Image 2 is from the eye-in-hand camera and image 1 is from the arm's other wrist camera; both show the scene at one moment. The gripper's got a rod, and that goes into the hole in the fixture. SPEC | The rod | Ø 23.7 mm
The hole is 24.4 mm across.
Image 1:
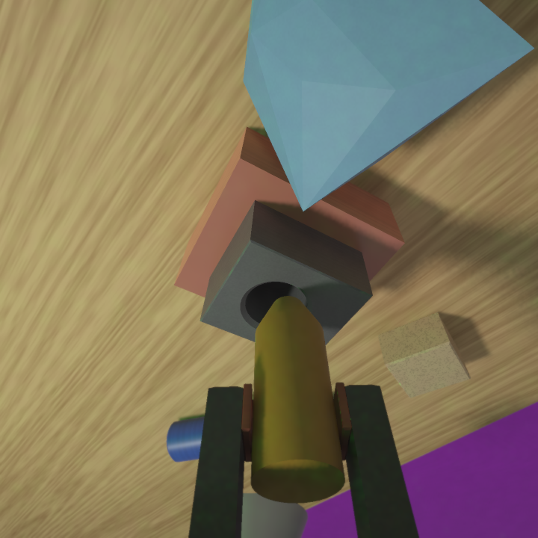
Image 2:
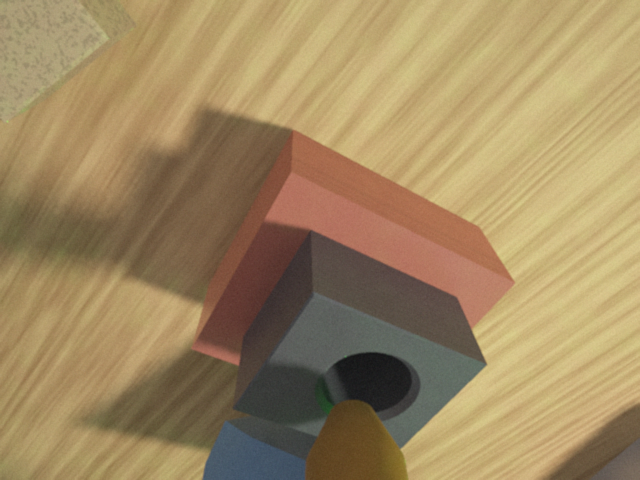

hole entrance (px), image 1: (276, 308)
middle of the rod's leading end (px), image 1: (287, 307)
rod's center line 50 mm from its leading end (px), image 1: (294, 431)
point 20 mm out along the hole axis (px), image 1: (275, 348)
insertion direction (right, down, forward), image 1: [0.03, -0.62, 0.79]
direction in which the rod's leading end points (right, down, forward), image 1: [0.00, -0.62, 0.79]
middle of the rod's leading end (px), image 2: (351, 414)
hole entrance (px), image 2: (367, 390)
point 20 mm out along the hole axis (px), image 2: (378, 460)
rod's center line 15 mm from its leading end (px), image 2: (355, 468)
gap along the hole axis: 4 mm
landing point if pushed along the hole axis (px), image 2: (350, 401)
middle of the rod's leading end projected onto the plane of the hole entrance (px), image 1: (287, 300)

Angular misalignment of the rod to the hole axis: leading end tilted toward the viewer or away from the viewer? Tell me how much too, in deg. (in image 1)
0 degrees

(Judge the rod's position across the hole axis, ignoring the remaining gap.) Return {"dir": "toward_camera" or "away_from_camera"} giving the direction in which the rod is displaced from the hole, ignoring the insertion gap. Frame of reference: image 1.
{"dir": "toward_camera"}

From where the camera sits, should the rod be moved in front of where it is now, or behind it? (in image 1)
behind

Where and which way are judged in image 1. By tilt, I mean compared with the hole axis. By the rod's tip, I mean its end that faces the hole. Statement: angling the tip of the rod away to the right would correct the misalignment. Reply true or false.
true

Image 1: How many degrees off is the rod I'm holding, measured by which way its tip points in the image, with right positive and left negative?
-2°
